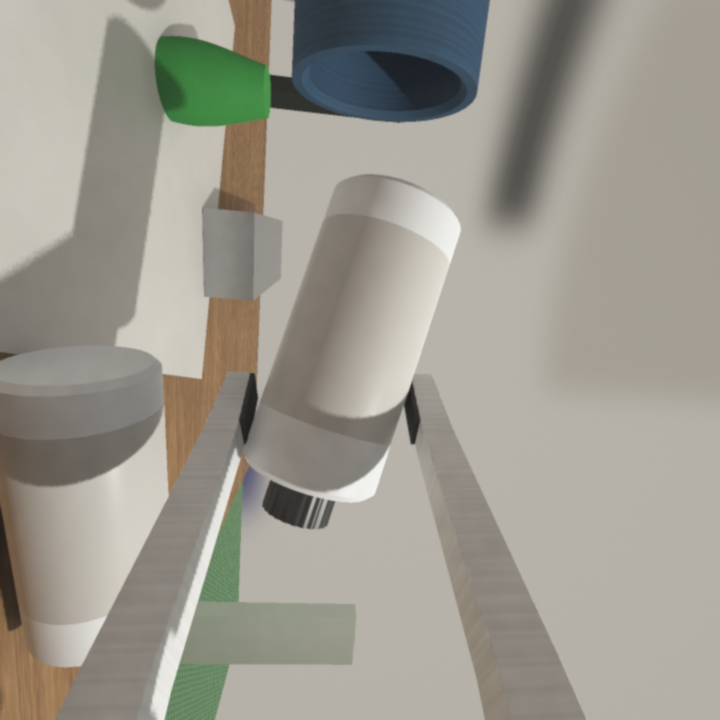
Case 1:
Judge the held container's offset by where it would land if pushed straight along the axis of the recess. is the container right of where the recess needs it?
yes
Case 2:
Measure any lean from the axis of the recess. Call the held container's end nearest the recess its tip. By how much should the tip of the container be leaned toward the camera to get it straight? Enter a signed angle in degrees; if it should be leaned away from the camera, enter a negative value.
18°
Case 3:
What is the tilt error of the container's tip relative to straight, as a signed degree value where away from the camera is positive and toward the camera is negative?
+18°
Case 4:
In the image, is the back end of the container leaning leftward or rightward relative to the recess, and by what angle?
Leftward, 13°
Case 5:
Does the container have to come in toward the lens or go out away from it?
in
